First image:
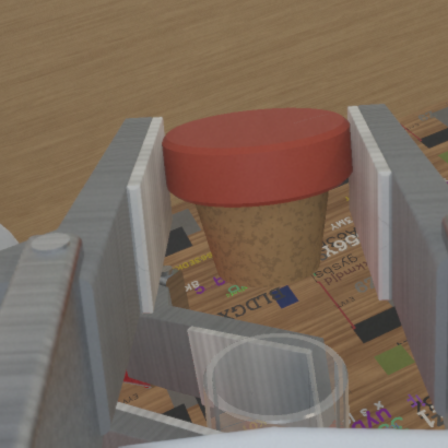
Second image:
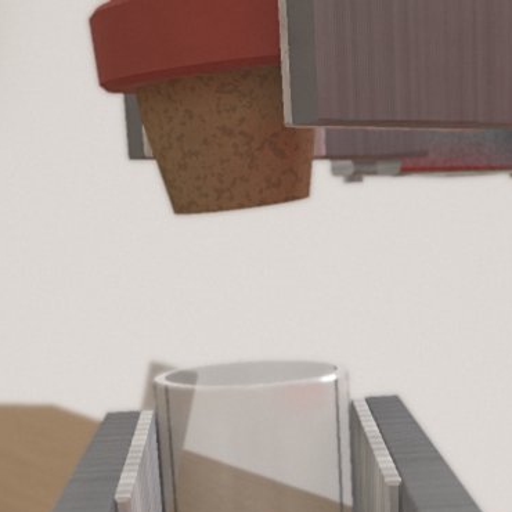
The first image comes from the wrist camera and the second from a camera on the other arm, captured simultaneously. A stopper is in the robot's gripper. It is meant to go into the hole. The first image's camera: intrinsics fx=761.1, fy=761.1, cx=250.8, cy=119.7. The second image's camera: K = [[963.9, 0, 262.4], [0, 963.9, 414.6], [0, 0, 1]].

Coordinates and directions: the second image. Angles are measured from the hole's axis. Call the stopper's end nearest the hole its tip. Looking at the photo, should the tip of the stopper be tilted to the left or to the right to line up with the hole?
To the left.

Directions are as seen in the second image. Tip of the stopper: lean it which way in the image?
Left
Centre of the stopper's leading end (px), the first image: (268, 266)
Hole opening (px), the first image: (275, 373)
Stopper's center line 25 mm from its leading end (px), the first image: (256, 145)
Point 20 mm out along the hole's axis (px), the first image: (270, 289)
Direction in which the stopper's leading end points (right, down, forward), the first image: [0.10, 0.98, 0.19]
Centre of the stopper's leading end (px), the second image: (241, 205)
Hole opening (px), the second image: (250, 372)
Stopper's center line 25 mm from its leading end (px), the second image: (219, 27)
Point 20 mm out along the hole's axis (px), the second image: (242, 240)
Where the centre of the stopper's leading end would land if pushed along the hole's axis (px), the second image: (251, 372)
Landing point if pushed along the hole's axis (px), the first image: (274, 373)
